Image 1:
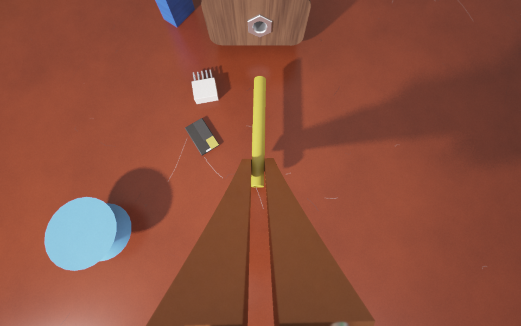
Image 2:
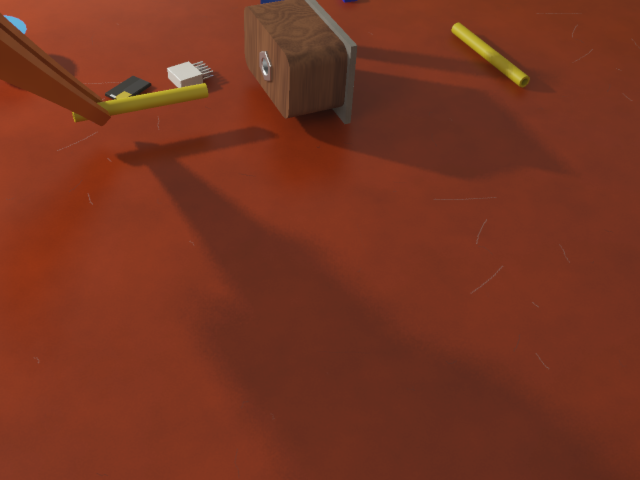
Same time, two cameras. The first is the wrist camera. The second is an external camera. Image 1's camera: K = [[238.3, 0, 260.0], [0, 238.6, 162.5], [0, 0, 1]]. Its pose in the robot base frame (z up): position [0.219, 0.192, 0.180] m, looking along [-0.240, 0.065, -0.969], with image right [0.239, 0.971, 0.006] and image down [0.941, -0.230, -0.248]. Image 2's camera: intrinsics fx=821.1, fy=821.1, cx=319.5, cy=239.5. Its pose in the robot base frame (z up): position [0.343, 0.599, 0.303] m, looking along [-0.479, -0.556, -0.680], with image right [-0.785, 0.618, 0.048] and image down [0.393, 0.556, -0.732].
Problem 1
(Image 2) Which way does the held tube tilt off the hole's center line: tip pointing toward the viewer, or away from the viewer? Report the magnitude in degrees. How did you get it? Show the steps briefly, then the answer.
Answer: If it were straight, the held tube would be seen about 76° from end-on
It's seen about 77° from end-on
Its back end leans 77 - 76 = 1° away from the viewer, so its tip points toward the viewer
Answer: 1° toward
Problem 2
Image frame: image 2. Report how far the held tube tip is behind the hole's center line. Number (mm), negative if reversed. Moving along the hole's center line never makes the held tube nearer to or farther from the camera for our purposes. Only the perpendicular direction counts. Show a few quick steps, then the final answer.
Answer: Image 2: tip at [206, 90], hole at [264, 66]
Image 1: tip at [260, 79], hole at [259, 27]
Let g be the gap along the axis, d the offset away from image 2's camera, and s the offset downward in image 2
s ≈ 7.5 mm
In image 2 it looks 38.8 mm out along the axis: 0.95 g + 0.32 d = 38.8
In image 1 it looks 0.1 mm across the axis (right is positive): -0.84 d + 0.55 s = 0.1
Solving: g = 39.2 mm, d = 4.8 mm
Answer: 4.8
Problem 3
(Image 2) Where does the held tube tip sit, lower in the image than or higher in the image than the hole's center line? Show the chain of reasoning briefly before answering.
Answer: Tip at [206, 90], hole at [264, 66]
Gap along the axis ≈ 39.3 mm
Pushed straight in, it lands at [264, 78]
Its miss has a component of 12.1 px toward the bottom of the picture
Scale that way ≈ 1.61 px/mm
Offset = 12.1 / 1.61 = 7.5 mm
Answer: Lower
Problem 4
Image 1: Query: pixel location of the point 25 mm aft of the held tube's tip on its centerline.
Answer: [259, 109]
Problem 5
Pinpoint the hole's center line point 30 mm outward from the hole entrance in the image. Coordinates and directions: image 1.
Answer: [259, 61]
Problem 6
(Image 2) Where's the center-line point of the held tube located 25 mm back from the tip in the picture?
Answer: [167, 97]
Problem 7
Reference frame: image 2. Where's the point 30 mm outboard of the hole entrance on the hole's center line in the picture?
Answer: [219, 75]
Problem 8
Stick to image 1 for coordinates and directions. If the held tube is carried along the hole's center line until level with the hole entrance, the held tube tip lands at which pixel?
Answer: [260, 36]
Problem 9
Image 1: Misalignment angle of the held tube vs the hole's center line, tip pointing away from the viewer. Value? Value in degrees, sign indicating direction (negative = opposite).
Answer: 0
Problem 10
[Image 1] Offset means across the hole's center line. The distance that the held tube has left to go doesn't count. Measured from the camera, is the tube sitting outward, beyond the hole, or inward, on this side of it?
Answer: Outward
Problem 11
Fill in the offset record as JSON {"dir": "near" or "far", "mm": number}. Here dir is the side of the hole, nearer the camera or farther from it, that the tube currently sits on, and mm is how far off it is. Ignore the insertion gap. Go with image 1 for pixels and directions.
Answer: {"dir": "far", "mm": 8.9}
